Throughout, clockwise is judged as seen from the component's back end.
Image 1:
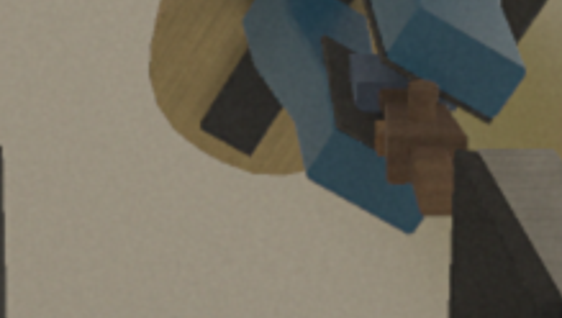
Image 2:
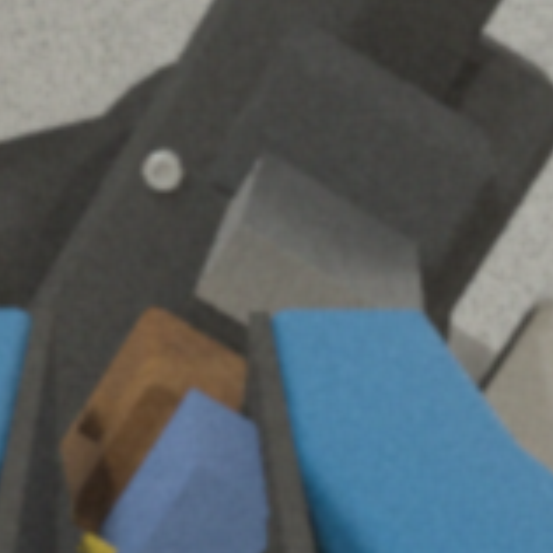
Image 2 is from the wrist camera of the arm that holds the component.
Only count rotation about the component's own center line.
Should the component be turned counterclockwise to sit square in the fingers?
yes
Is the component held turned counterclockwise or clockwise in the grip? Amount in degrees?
clockwise, 31.6°
